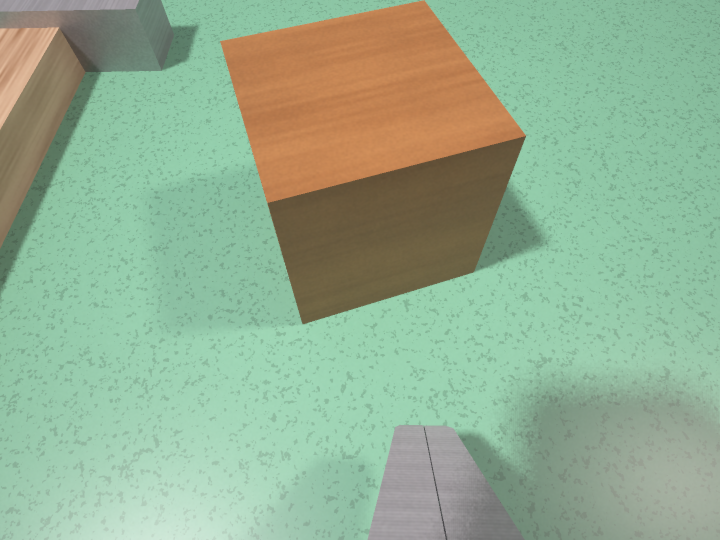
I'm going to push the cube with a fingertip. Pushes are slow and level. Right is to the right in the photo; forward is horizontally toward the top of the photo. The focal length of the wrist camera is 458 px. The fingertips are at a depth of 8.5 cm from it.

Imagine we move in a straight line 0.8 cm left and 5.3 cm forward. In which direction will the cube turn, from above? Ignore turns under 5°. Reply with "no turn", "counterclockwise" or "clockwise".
no turn

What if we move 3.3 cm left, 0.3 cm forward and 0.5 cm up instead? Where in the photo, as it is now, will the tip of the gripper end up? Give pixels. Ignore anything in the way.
[243, 412]
